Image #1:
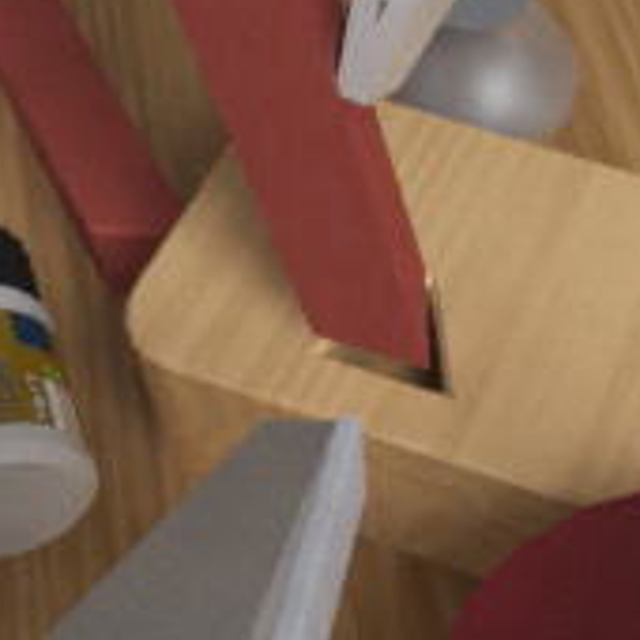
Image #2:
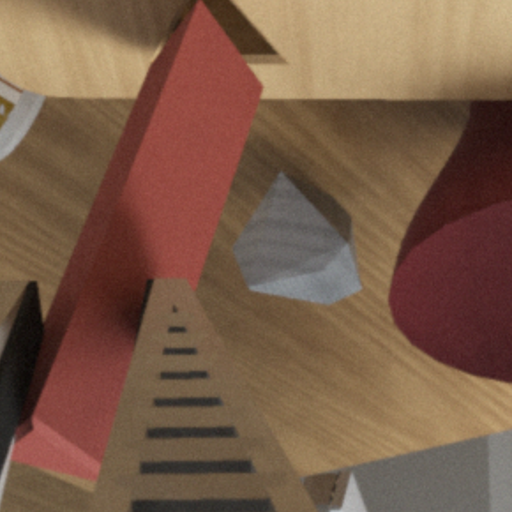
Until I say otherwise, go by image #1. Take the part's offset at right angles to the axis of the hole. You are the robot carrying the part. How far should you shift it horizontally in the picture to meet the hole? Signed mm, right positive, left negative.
+0.8 mm
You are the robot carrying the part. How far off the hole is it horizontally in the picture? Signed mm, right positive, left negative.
-0.8 mm
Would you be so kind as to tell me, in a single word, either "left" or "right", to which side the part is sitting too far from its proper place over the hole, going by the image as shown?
left
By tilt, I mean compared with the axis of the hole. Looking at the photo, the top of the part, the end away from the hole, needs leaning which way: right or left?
right
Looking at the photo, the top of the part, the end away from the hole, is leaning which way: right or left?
left
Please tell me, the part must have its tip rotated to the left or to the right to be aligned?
To the left.
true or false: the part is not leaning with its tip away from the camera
true
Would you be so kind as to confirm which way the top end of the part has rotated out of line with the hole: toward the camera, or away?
Away
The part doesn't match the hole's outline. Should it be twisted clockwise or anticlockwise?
anticlockwise
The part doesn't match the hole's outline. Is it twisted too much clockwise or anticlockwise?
clockwise
